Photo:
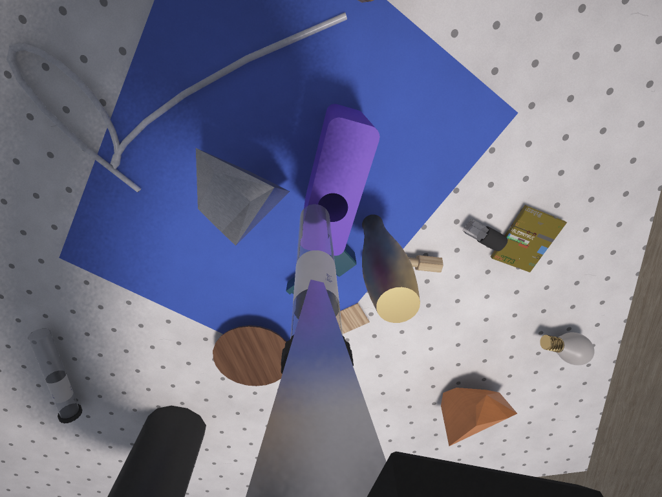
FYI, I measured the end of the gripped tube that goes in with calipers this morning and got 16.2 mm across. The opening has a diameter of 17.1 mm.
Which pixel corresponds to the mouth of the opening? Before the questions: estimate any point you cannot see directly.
(332, 207)
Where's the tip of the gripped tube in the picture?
(314, 217)
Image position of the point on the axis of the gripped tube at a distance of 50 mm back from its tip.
(315, 263)
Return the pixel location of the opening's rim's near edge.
(332, 193)
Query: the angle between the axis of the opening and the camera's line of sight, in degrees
21 deg
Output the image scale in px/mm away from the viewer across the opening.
1.7
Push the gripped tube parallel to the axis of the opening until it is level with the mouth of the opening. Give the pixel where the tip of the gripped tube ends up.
(315, 212)
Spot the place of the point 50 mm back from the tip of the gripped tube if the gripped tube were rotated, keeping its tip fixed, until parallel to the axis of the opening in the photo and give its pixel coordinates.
(312, 262)
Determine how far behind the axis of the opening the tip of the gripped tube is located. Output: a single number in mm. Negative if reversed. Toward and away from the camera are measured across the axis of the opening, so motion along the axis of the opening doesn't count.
3.0
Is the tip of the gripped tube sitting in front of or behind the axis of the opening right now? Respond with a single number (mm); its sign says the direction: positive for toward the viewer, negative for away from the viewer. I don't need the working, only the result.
-3.0
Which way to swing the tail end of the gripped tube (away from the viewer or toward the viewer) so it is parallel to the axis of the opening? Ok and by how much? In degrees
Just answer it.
toward, 1 deg
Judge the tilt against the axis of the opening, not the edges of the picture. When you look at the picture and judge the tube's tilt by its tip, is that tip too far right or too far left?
The tip is too far left.
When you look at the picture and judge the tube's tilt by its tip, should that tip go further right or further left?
The tip should go further right.
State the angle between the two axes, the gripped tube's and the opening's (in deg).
2 deg
